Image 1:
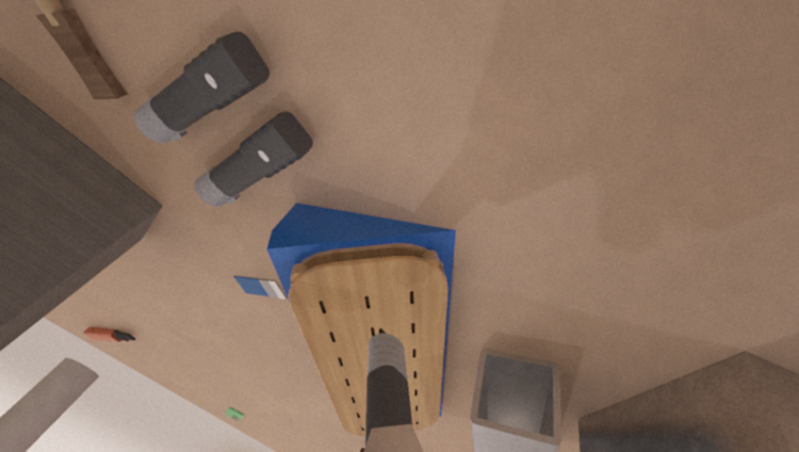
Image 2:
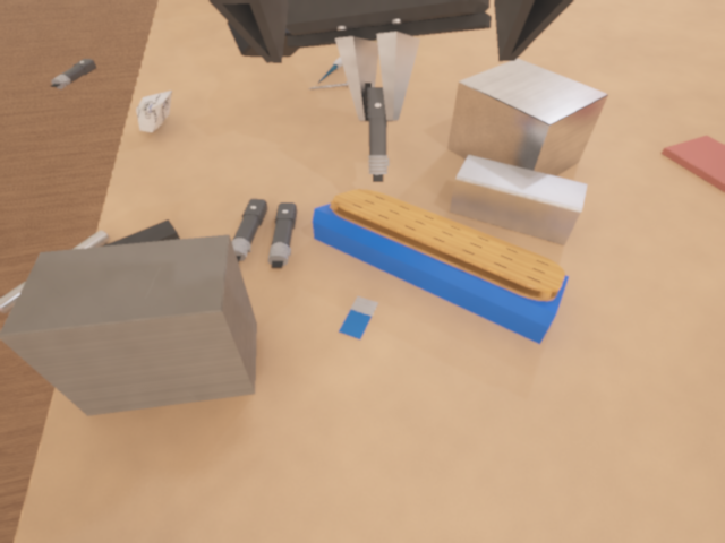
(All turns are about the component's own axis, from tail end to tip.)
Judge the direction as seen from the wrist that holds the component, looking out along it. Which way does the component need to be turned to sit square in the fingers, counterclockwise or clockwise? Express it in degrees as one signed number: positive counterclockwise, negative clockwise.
-29

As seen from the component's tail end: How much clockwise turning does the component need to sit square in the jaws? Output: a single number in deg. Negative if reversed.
29

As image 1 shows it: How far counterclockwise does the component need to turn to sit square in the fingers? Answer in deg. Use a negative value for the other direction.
-29
